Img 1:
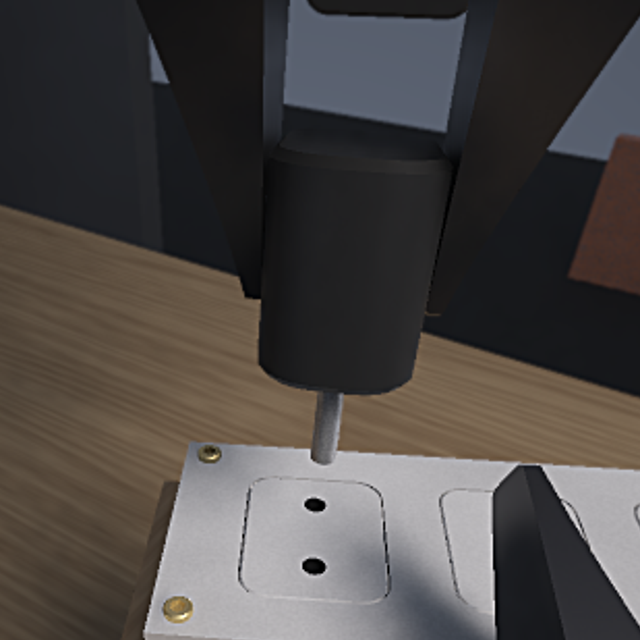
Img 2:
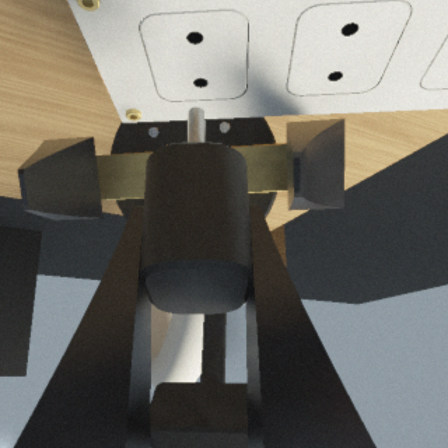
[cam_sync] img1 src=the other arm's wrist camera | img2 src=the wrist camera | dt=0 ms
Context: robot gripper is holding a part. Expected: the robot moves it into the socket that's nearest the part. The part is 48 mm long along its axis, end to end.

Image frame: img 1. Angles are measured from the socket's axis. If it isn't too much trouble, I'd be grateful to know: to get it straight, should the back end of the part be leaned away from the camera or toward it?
Toward

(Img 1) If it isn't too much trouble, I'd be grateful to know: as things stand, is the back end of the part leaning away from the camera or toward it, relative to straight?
Away

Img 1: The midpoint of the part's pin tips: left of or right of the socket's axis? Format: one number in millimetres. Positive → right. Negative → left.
-0.2

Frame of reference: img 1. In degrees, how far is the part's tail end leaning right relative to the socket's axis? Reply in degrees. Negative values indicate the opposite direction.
0

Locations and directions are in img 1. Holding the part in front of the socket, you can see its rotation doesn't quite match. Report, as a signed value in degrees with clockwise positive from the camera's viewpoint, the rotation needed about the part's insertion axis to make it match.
-4 degrees

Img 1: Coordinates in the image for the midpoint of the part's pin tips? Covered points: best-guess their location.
(325, 435)

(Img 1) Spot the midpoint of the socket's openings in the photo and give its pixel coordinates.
(314, 534)

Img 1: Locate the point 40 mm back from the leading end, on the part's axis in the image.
(354, 199)

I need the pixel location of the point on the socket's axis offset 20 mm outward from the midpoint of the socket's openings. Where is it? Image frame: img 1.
(323, 457)

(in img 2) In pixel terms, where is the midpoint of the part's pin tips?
(197, 135)

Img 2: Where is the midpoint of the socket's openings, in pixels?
(198, 62)

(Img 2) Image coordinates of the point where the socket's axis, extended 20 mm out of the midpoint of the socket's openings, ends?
(197, 119)

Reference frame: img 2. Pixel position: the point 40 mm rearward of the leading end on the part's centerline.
(197, 265)

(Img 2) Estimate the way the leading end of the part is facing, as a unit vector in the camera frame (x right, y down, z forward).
[-0.01, -0.91, 0.41]

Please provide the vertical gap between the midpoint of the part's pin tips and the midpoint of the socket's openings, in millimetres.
24.9 mm

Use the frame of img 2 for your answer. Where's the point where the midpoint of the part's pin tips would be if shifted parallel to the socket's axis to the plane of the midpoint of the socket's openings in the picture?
(197, 62)

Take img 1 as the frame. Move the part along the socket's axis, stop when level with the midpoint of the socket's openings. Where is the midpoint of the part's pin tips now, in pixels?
(313, 534)

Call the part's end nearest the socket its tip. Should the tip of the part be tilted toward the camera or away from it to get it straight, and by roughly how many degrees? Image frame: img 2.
Toward the camera, 8°

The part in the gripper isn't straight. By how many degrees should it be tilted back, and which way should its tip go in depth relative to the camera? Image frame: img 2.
8°, tip toward the camera
